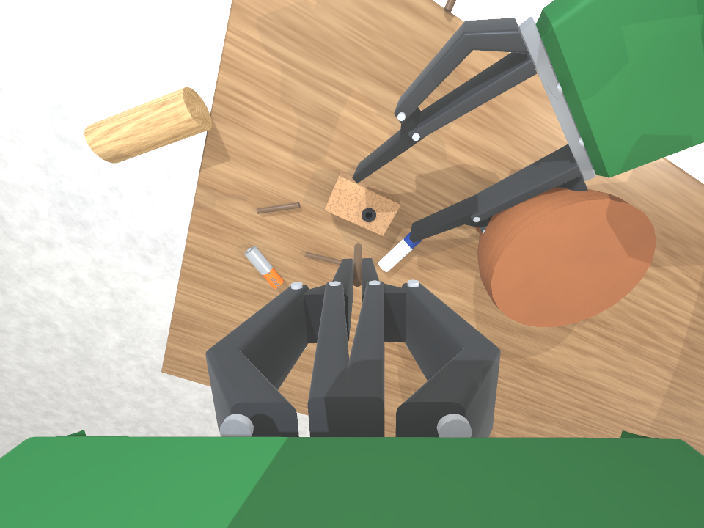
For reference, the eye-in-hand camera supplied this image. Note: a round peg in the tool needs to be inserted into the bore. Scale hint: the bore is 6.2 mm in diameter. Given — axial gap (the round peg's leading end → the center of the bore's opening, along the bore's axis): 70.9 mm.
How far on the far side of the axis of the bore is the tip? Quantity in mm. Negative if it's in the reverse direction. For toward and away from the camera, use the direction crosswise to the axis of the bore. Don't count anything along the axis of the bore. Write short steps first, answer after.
Tip at (358, 247), bore at (368, 215)
Gap along the axis ≈ 70.9 mm
Pushed straight in, it lands at (359, 210)
Its miss has a component of 5.5 px toward the camera
Scale that way ≈ 1.05 px/mm
Offset = 5.5 / 1.05 = 5.2 mm
Answer: -5.2

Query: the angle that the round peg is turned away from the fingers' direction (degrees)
17 degrees

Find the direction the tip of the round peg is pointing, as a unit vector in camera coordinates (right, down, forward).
[0.03, -0.52, 0.85]

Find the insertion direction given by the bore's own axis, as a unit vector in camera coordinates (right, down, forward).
[0.03, -0.52, 0.85]

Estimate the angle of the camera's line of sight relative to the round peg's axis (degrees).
28 degrees
